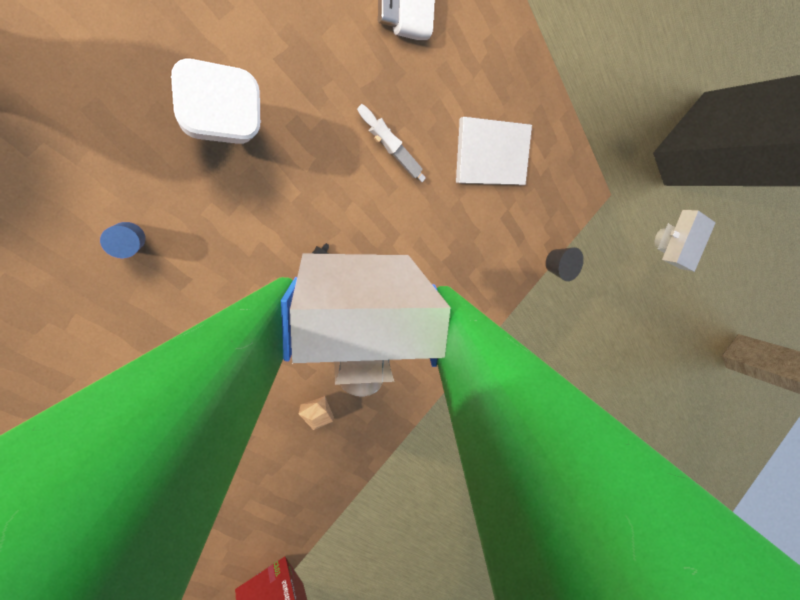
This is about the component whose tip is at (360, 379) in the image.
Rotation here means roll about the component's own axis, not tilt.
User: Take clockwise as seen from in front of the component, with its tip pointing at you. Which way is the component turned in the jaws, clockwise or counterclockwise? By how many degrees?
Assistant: Clockwise, 7 deg
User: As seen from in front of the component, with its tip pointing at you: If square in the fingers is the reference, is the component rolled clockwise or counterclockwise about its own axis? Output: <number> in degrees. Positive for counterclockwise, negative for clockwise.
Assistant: -7
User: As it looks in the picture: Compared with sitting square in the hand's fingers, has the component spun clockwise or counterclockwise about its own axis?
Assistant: Counterclockwise
